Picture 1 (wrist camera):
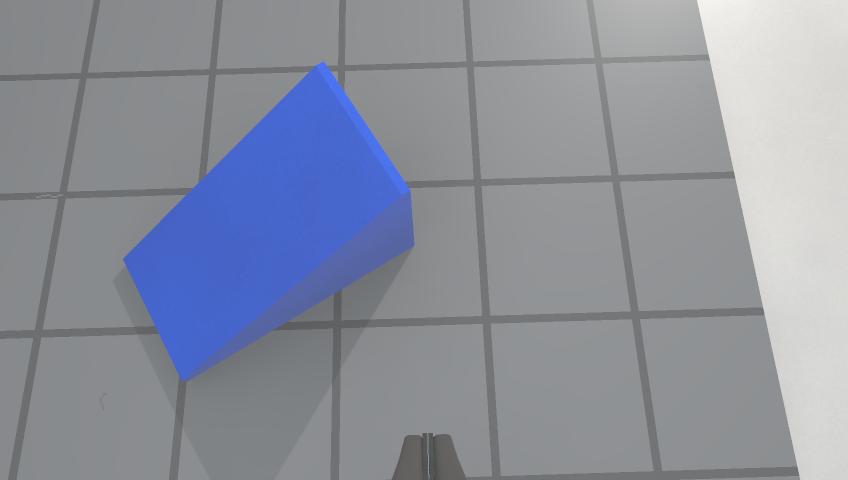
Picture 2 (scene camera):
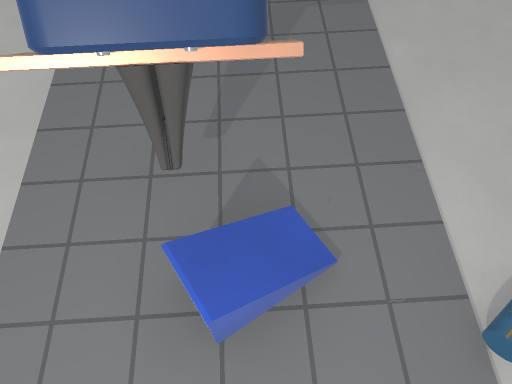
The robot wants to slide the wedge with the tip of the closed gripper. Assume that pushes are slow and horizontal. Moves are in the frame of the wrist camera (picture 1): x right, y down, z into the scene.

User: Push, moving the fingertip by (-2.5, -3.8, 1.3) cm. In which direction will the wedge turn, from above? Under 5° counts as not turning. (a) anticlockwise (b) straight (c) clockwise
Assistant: b

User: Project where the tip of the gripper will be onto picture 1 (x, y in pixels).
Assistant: (314, 254)
